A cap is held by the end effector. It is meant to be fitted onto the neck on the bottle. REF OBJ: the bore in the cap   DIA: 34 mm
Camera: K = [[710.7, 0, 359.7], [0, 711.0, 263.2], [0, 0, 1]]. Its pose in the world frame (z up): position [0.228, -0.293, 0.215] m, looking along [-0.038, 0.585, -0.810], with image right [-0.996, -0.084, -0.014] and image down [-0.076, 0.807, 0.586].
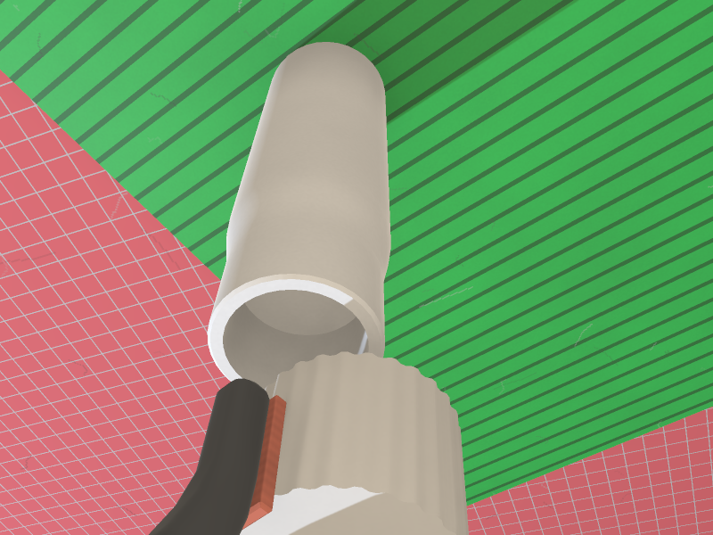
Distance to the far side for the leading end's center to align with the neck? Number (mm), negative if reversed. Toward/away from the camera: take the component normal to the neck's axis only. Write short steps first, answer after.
Leading end at [356, 432], neck at [296, 347]
Gap along the axis ≈ 10.4 mm
Pushed straight on, it lands at [357, 391]
Its miss has a component of 40.2 px to the far side
Scale that way ≈ 3.77 px/mm
Offset = 40.2 / 3.77 = 10.7 mm
Answer: -10.7
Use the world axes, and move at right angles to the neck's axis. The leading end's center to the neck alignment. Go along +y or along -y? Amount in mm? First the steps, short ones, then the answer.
Move right ≈ -12.3 mm, along [-1.00, 0.00, 0.00]
Move to the far side ≈ -10.7 mm, along [0.00, 1.00, 0.00]
y: -12.3 × 0.0 + -10.7 × 1.0 = -10.7 mm
Answer: -y, 10.7 mm
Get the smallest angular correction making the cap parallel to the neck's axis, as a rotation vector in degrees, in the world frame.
[-4, -3, 0]
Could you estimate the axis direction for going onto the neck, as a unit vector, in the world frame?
[0.00, 0.00, -1.00]
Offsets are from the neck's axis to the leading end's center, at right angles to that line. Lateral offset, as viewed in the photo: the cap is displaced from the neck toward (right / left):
Right
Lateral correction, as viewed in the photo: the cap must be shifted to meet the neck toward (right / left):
Left
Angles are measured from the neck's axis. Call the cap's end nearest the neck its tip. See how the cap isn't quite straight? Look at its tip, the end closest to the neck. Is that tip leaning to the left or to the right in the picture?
Right
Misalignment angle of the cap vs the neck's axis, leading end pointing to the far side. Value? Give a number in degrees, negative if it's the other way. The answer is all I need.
4
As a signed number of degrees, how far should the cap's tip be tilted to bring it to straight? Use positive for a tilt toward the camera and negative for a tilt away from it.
+4°
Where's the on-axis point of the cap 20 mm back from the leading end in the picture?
[347, 523]
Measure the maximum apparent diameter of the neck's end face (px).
171 px
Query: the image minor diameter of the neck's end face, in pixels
126 px
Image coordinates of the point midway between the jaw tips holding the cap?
[349, 475]
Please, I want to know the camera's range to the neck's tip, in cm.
13.4 cm
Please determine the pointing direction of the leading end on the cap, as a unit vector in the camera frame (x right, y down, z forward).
[0.06, -0.52, 0.85]
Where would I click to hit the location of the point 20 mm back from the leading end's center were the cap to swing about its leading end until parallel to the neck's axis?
[354, 529]
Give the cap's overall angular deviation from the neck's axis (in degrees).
5°
